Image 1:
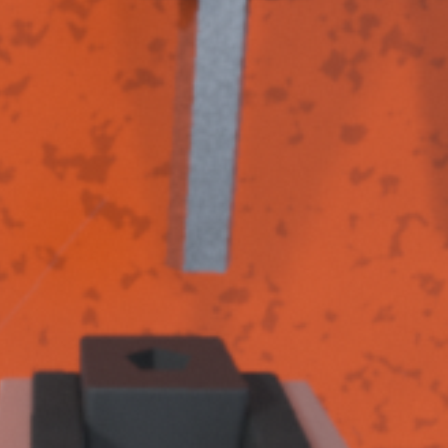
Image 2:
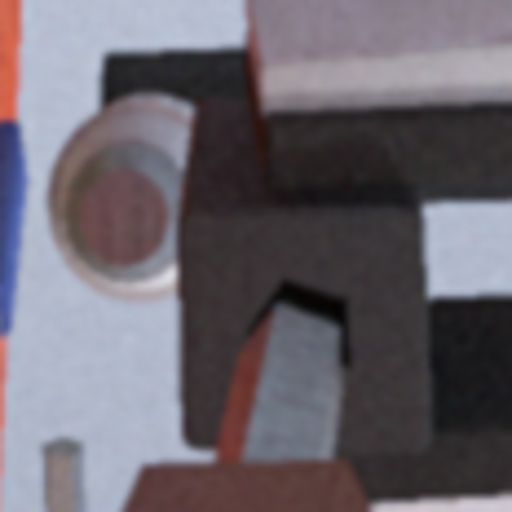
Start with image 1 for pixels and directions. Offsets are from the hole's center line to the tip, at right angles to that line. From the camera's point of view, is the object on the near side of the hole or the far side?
The far side.

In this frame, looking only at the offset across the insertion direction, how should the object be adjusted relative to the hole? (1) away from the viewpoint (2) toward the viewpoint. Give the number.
2

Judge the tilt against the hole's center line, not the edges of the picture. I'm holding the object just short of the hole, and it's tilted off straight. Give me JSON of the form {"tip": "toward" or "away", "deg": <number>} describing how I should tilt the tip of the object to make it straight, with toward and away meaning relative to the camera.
{"tip": "away", "deg": 5.5}

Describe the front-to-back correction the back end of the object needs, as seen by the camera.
Leaning toward the camera

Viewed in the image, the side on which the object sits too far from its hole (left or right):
Right

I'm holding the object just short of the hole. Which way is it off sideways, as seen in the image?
Right.

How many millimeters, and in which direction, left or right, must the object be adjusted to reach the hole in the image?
4 mm, left
